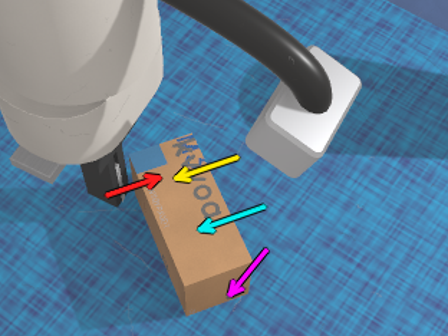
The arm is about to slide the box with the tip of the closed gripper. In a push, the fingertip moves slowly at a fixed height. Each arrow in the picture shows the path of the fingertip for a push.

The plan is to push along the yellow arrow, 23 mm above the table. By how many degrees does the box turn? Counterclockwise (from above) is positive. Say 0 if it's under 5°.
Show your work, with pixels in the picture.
The push goes from (237, 157) to (176, 178).
In the picture, it goes mostly left.
The center of mass is at (189, 225).
The push's line passes above the center of mass.
Pushing left, above the center of mass, turns it counterclockwise.
Answer: 25
